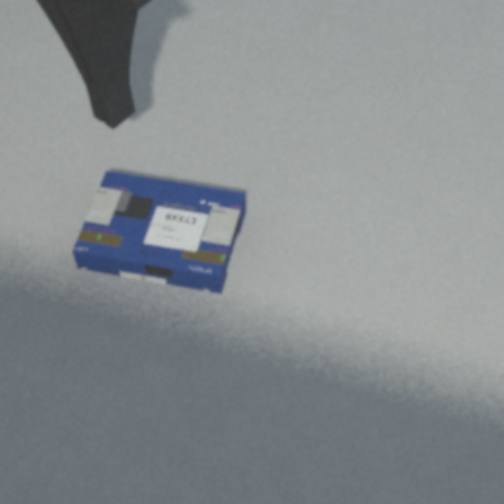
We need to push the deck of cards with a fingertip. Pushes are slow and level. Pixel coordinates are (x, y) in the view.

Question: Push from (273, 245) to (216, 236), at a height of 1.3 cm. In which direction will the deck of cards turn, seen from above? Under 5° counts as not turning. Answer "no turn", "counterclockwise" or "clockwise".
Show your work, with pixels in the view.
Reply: In the view, it goes mostly left.
The center of mass is at (162, 230).
The push's line passes through the center of mass.
Pushing left, through the center of mass, slides it with almost no turn.
Answer: no turn
